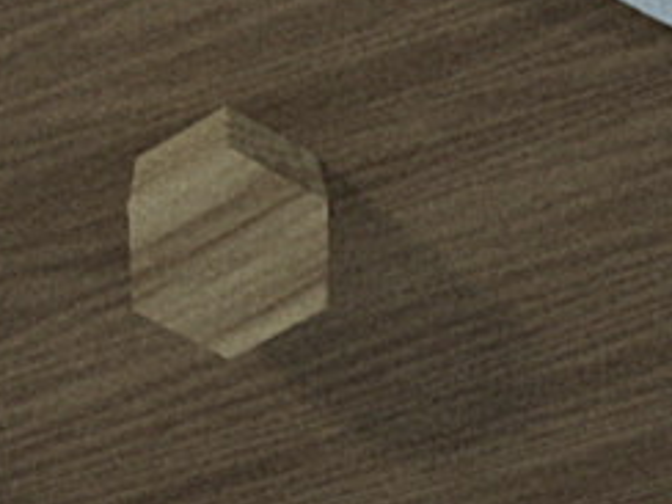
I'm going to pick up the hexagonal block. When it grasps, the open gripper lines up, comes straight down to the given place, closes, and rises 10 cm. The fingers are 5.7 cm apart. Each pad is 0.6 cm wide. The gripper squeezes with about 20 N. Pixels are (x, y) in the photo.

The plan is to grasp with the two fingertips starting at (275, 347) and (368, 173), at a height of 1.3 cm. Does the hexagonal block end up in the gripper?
No
